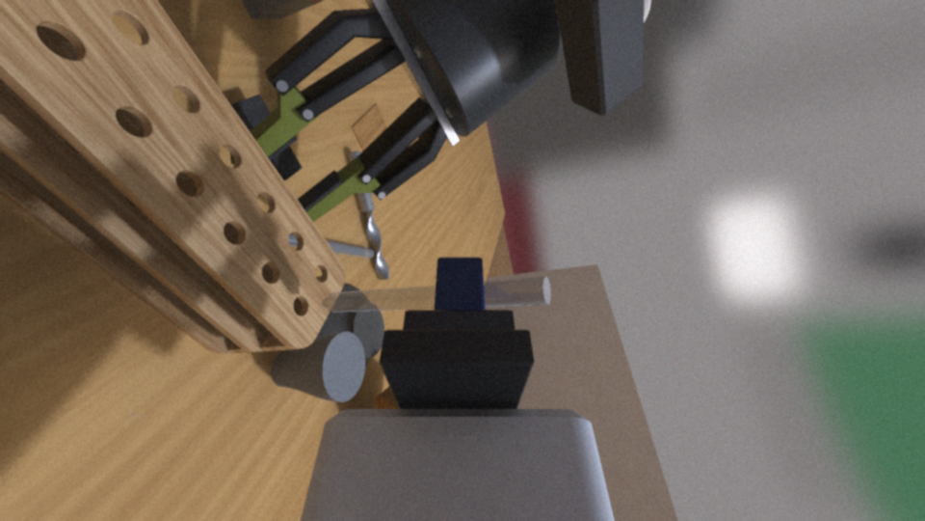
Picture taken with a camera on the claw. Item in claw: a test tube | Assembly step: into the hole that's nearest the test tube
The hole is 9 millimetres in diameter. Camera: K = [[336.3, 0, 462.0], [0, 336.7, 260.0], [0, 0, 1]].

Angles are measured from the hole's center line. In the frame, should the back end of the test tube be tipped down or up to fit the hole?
up

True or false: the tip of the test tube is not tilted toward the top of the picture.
False

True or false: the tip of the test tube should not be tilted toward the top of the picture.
True

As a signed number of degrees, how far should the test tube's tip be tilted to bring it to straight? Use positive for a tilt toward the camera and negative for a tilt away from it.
+12°
